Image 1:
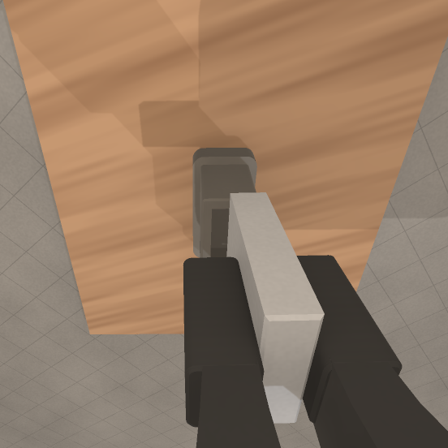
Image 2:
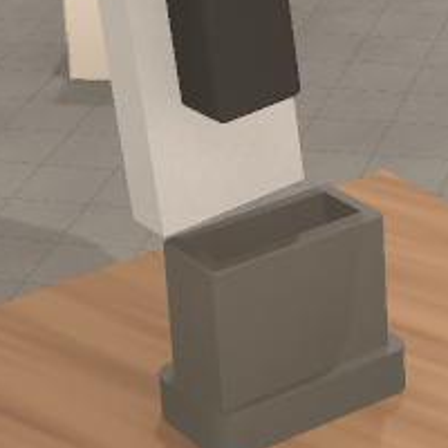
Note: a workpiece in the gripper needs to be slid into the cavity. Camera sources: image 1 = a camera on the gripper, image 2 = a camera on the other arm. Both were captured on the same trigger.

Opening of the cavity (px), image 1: x=227, y=251
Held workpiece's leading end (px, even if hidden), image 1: x=243, y=239
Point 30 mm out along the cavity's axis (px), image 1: x=239, y=347
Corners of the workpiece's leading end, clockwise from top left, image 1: x=232, y=194, x=262, y=193, x=253, y=277, x=227, y=278
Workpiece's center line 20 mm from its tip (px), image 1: x=259, y=294
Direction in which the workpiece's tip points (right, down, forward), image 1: [-0.02, -0.59, 0.80]
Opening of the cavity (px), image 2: x=273, y=225
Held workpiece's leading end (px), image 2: x=220, y=202
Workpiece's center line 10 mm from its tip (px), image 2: x=209, y=131
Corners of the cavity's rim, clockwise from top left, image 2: x=183, y=240, x=324, y=191, x=361, y=211, x=218, y=262
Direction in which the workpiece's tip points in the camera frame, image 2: [0.16, 0.93, 0.33]
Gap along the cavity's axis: 4.1 mm
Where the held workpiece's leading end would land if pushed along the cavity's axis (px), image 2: x=222, y=231
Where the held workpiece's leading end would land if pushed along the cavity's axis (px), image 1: x=241, y=229
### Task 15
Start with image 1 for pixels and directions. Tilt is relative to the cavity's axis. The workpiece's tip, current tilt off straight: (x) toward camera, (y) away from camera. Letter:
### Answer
y
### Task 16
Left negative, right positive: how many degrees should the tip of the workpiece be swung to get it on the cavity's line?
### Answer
2°
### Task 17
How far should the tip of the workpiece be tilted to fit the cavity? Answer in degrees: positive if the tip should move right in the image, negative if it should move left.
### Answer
+2°
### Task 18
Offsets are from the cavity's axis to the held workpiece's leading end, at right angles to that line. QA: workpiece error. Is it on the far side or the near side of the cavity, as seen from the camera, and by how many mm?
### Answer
Near side, 5.2 mm
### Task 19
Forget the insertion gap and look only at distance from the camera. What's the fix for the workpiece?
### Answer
Move it away from the camera.
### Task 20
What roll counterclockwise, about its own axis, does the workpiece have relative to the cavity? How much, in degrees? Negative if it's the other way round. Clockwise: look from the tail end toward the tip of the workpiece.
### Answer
0
